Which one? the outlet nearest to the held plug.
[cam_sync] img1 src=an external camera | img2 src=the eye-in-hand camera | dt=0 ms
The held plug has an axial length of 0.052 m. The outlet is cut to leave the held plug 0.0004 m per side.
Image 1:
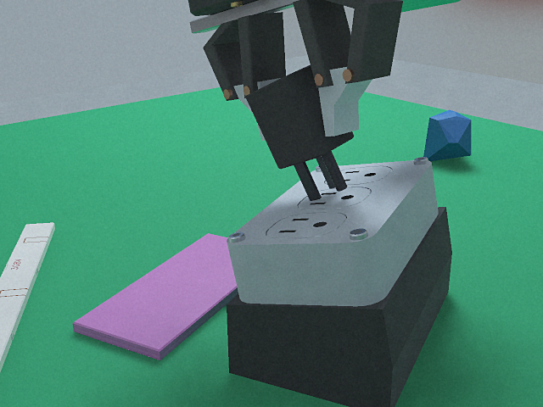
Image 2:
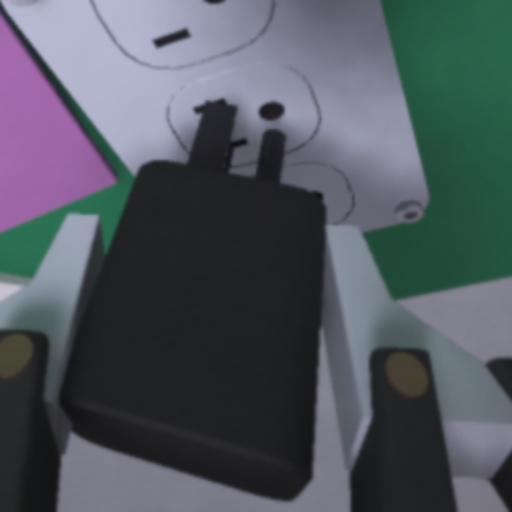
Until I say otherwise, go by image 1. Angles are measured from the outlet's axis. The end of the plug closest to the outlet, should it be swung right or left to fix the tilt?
It should be swung left.
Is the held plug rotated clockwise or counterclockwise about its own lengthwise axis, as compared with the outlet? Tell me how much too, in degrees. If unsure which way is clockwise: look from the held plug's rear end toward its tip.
clockwise, 23°
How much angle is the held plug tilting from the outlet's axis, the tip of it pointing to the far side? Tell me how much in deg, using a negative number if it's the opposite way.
-7
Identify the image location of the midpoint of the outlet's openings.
x=334, y=198
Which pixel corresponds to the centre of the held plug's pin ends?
x=333, y=191
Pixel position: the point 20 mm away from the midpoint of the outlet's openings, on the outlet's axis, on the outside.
x=326, y=152
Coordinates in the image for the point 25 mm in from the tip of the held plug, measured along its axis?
x=309, y=138
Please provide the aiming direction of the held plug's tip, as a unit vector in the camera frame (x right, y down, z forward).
[0.42, 0.90, 0.14]
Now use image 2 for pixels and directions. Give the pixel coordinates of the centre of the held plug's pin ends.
x=245, y=129
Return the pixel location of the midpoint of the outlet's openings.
x=244, y=119
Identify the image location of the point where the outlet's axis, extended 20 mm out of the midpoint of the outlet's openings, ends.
x=254, y=203
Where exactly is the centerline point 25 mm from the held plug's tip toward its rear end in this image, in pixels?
x=220, y=248
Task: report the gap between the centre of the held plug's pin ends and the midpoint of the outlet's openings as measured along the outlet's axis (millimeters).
3 mm
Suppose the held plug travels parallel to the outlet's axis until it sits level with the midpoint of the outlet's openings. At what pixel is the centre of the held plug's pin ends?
x=244, y=119
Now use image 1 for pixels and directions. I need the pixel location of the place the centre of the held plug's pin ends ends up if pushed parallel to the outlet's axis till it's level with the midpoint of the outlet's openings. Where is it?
x=334, y=197
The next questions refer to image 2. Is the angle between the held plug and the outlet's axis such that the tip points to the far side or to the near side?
near side
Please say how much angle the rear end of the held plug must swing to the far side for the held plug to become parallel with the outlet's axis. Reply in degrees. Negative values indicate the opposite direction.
-4
